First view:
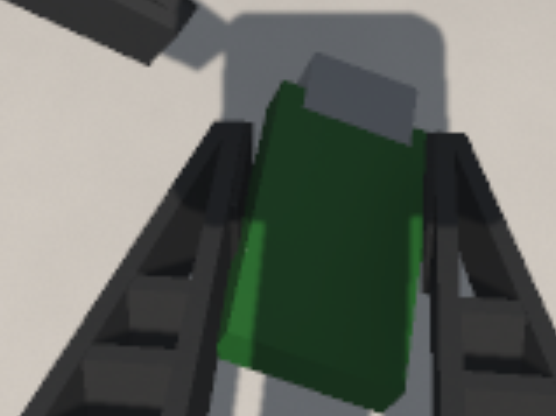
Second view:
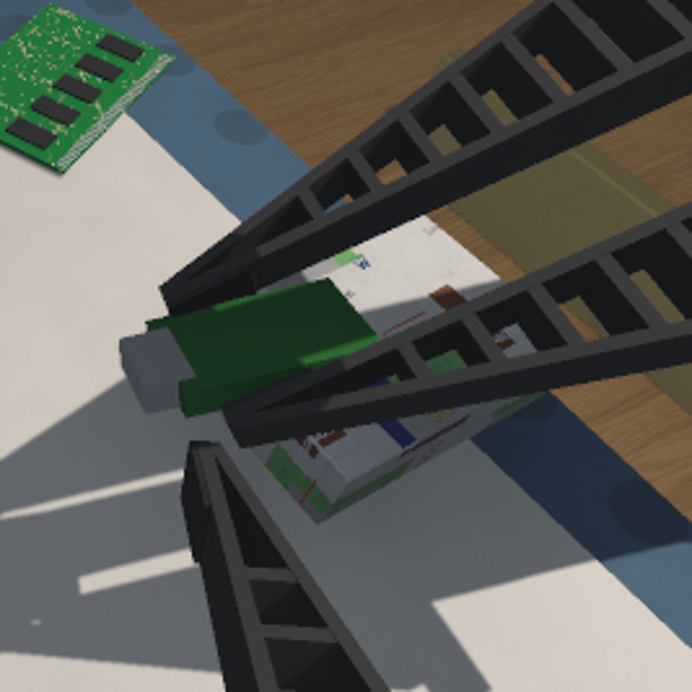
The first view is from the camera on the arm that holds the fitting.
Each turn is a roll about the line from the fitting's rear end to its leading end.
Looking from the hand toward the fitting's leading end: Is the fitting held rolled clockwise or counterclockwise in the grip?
Clockwise
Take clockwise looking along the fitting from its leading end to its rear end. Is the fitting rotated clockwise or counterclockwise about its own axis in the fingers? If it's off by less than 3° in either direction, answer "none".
Counterclockwise
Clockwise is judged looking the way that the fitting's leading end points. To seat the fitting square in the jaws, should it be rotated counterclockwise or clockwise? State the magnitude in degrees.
Counterclockwise, 21°
